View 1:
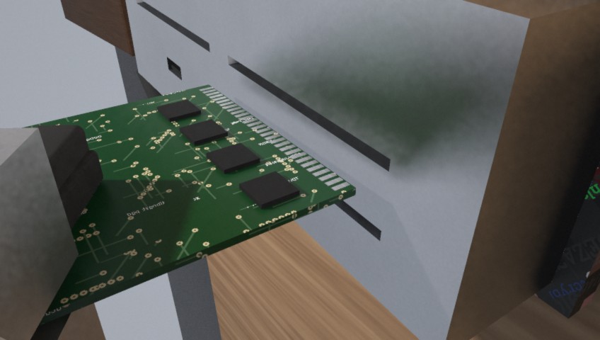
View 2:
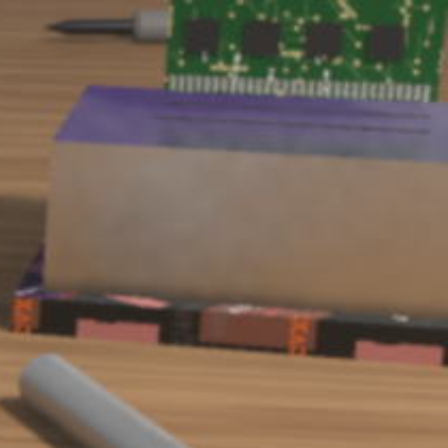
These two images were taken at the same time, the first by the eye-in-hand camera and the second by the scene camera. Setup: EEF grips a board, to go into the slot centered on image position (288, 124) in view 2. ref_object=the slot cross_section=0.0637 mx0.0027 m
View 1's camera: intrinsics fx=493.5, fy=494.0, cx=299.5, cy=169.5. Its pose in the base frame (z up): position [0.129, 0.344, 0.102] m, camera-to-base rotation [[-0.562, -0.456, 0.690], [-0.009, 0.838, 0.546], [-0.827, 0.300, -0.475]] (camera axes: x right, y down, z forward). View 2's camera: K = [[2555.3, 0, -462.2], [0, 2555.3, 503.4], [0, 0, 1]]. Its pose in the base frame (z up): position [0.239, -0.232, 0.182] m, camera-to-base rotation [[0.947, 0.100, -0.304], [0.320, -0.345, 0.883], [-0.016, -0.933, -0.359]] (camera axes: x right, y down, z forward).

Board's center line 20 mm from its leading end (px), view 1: (187, 153)
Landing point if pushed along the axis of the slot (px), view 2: (296, 119)
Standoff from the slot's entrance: 5.6 mm

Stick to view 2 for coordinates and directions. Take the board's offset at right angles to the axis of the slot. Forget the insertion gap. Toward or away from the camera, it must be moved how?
Toward the camera

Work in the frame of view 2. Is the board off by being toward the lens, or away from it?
Away from the lens, 5.8 mm.
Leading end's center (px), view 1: (268, 128)
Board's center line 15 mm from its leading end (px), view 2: (304, 33)
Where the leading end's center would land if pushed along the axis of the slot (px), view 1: (289, 122)

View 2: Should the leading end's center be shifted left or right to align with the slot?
Left

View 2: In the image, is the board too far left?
No
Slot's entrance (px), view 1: (293, 102)

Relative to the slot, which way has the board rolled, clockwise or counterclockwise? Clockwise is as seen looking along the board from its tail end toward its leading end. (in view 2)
Counterclockwise

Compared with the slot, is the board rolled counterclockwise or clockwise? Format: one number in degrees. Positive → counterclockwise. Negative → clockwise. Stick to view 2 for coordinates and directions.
2
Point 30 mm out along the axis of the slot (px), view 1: (166, 138)
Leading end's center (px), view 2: (298, 96)

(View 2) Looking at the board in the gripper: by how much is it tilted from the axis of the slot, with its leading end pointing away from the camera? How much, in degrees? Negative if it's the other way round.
0

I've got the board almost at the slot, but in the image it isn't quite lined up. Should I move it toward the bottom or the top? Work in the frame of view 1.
top

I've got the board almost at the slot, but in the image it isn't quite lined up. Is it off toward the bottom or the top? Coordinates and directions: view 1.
bottom

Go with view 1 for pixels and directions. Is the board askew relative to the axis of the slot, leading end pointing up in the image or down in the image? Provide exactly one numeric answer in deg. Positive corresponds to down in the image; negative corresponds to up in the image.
0
